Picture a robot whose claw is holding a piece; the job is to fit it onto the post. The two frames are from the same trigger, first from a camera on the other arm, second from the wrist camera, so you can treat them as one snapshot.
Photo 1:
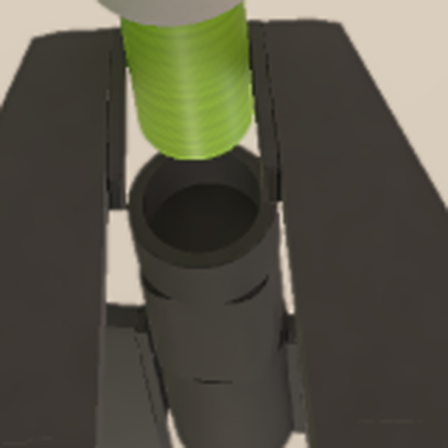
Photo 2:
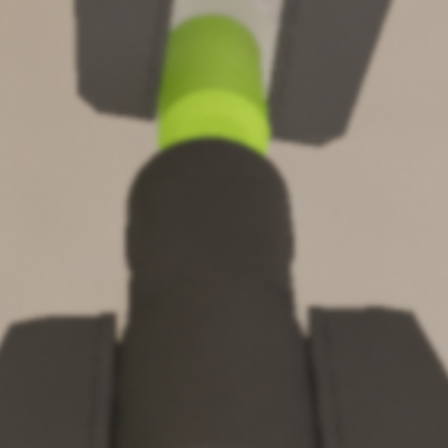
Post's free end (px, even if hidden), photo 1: (197,121)
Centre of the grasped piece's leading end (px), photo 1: (201,199)
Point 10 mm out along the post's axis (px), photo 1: (204,173)
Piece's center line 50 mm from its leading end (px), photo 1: (232,395)
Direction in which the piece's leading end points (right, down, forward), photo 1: [-0.07, -0.68, -0.73]
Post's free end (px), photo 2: (213,148)
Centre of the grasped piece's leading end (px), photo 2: (208,208)
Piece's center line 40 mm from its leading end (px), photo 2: (214,426)
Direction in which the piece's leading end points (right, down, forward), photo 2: [-0.02, -0.43, 0.90]
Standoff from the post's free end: 15.2 mm
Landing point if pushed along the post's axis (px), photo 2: (207,146)
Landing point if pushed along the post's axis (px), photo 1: (190,122)
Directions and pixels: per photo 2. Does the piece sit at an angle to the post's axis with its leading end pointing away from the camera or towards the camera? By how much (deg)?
Towards, 1°
